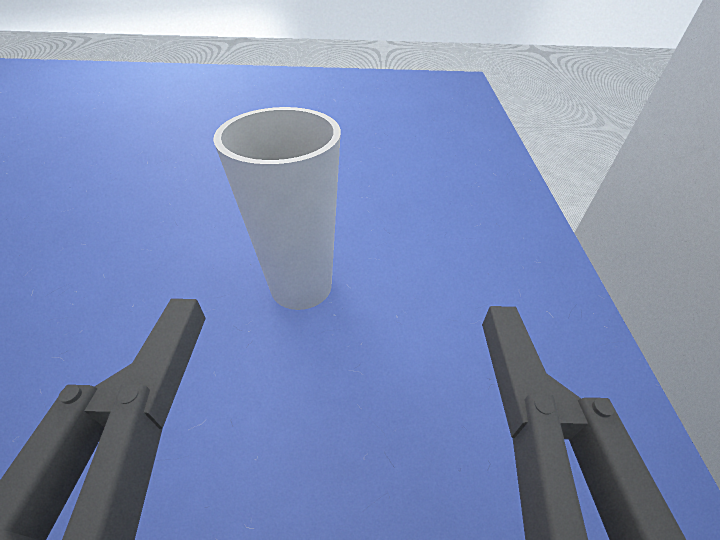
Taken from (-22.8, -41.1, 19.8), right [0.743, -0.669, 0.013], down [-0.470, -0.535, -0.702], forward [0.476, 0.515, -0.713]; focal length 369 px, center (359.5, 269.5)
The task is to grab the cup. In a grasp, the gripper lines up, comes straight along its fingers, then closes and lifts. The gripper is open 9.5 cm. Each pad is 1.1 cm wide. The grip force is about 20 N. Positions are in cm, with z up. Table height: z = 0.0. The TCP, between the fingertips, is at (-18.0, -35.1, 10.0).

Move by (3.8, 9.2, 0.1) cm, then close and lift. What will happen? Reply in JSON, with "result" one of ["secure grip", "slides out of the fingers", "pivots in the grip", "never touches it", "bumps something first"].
{"result": "secure grip"}

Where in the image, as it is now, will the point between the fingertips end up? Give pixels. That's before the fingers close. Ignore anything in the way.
(283, 164)

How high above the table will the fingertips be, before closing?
10.1 cm
